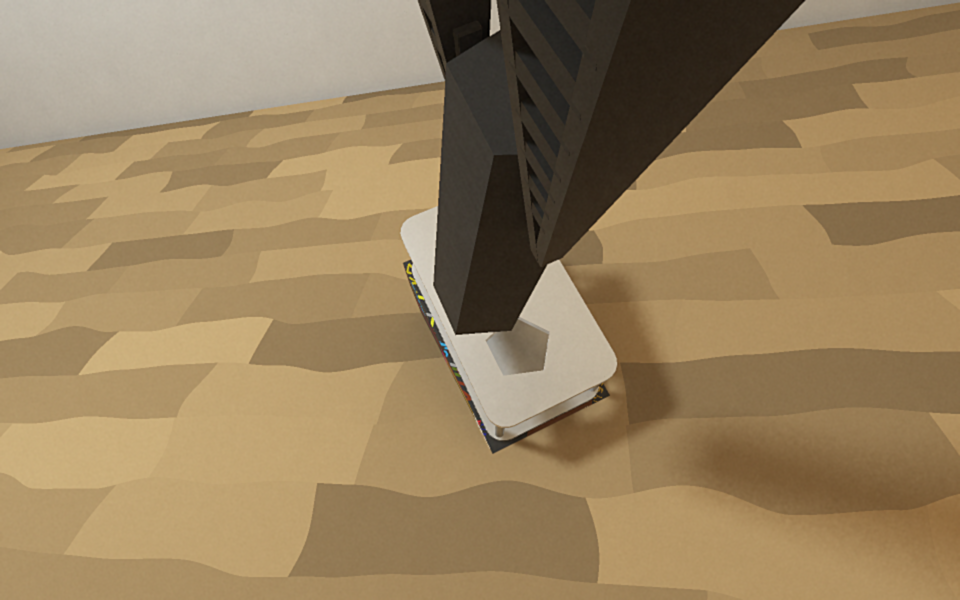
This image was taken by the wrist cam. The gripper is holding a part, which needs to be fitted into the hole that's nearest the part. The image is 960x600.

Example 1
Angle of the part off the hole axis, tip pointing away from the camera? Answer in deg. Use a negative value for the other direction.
1.5

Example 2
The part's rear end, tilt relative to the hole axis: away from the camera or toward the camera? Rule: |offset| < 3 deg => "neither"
neither

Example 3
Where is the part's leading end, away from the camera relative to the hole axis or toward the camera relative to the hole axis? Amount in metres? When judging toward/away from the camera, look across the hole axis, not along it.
toward, 0.0097 m

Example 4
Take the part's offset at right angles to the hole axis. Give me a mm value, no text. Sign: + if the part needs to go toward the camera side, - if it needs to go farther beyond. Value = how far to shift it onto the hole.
-9.7

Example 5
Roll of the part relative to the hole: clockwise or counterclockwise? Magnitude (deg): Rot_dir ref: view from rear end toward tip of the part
clockwise, 1.0 deg
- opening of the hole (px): (519, 345)
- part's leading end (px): (479, 296)
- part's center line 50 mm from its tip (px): (498, 229)
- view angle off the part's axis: 21.2 deg
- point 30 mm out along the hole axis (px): (522, 325)
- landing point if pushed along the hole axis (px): (482, 362)
